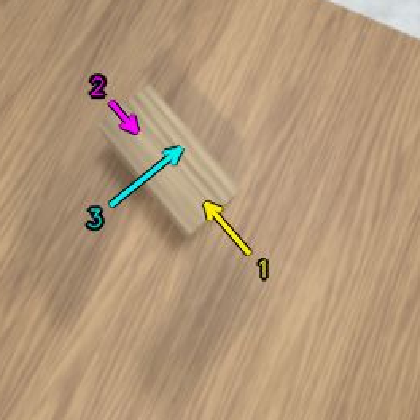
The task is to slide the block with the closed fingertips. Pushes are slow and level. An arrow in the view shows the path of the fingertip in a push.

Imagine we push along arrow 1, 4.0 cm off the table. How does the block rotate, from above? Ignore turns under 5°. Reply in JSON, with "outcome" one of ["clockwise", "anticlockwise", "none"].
{"outcome": "none"}
